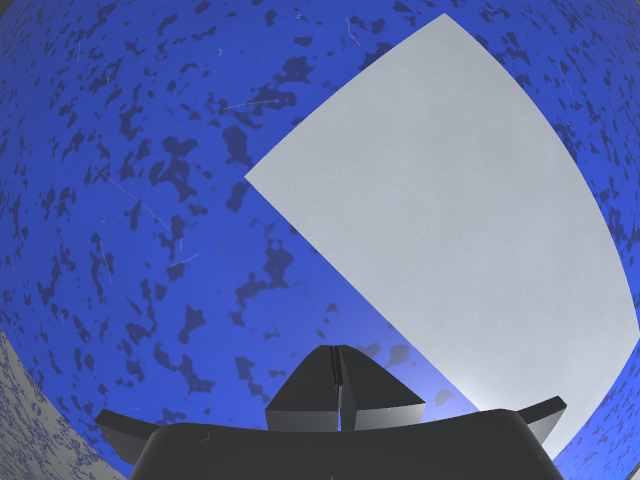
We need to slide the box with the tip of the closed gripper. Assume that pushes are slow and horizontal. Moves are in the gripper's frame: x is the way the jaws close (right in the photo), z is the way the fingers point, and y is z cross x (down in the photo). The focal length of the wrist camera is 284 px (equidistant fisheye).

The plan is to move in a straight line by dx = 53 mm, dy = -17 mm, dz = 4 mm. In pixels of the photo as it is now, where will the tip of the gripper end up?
[462, 307]

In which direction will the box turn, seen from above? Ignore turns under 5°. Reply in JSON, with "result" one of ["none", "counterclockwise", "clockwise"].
{"result": "none"}
